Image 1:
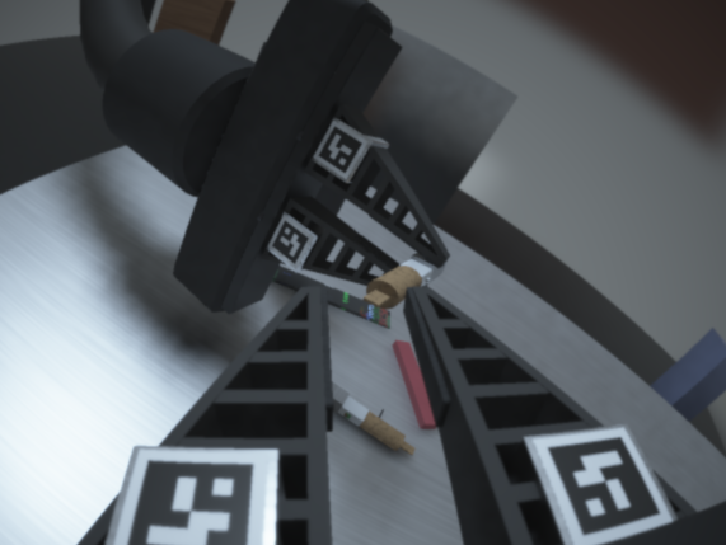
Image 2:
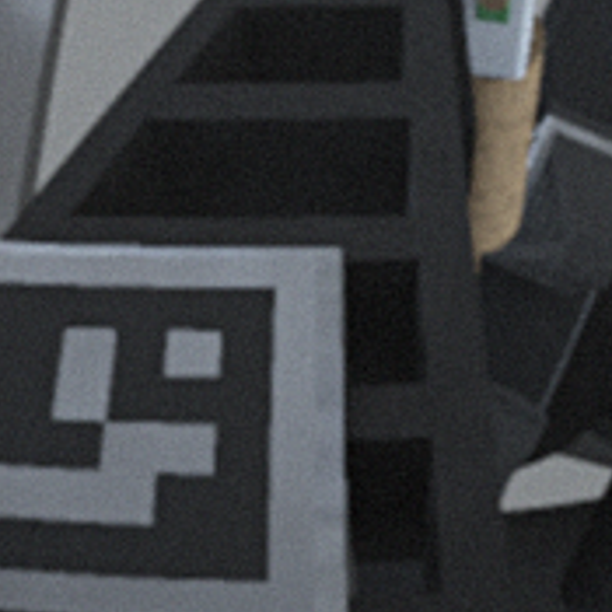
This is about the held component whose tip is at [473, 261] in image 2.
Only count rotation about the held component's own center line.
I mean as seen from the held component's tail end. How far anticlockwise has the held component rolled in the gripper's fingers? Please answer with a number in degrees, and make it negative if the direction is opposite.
-12
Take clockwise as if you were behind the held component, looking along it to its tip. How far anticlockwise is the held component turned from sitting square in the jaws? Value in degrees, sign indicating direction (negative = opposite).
-12
